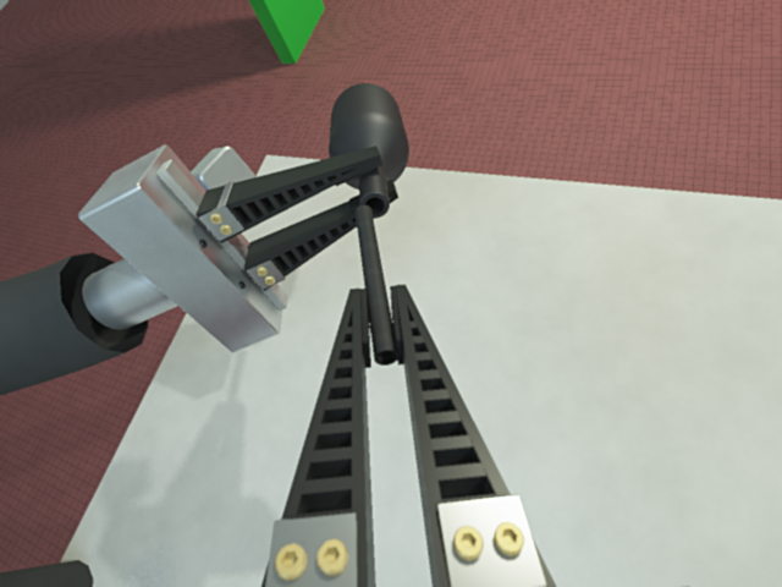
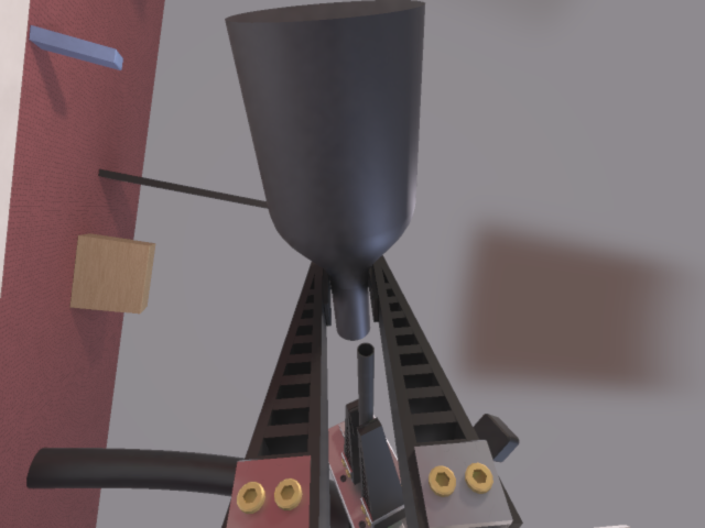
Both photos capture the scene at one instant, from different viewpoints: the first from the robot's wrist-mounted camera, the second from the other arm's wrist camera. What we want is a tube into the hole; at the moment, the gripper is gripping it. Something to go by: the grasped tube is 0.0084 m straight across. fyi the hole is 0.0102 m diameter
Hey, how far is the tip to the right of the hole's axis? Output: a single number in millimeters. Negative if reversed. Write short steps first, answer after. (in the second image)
Tip at (365,349), hole at (353,328)
Gap along the axis ≈ 10.6 mm
Pushed straight in, it lands at (364,334)
Its miss has a component of 10.9 px to the right
Scale that way ≈ 2.2 px/mm
Offset = 10.9 / 2.2 = 5.0 mm
Answer: 5.0
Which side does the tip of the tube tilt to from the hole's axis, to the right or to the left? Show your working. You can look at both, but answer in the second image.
Tip at (365,349)
50 mm back along its center line: (366,405)
If it were straight, that would be at (369,408)
The difference has a component of 3.0 px to the left
At about 1.82 px/mm, that's 3.0 / 1.82 = 1.6 mm
Its rear end leans asin(1.6 / 50) = 2° that way, so its tip points to the right
Answer: right
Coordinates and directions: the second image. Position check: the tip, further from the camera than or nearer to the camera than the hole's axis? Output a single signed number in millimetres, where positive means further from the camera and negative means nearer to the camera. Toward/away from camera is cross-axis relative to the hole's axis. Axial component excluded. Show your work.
The second image: tip at (365,349), hole at (353,328)
The first image: tip at (363,212), hole at (374,205)
Let g be the gap along the axis, d the offset away from the second image's camera, and s the offset to the right in the second image
s ≈ 5.0 mm
In the second image it looks 10.4 mm out along the axis: 0.67 g - 0.74 d + 0.02 s = 10.4
In the first image it looks -5.8 mm across the axis (right is positive): 0.94 d - 0.35 s = -5.8
Solving: g = 10.6 mm, d = -4.3 mm
Answer: -4.3
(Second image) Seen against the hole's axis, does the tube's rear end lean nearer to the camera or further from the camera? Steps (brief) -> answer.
Tip at (365,349)
50 mm back along its center line: (366,405)
If it were straight, that would be at (369,408)
The difference has a component of 3.4 px further from the camera
At about 1.66 px/mm, that's 3.4 / 1.66 = 2.0 mm
Its rear end leans asin(2.0 / 50) = 2° that way, so its tip points nearer to the camera
Answer: further
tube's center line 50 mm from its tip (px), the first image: (374,278)
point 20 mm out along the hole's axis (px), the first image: (376,227)
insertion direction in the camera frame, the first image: [-0.08, -0.67, 0.74]
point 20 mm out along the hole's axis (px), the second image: (355,355)
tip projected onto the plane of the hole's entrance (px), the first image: (362,201)
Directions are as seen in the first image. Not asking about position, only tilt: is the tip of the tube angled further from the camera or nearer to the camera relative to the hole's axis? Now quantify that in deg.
nearer, 1°
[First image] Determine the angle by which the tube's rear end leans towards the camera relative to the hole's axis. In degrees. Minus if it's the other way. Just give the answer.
-1
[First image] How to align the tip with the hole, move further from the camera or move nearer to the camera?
further
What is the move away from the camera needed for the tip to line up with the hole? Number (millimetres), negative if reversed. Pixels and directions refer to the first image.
3.0
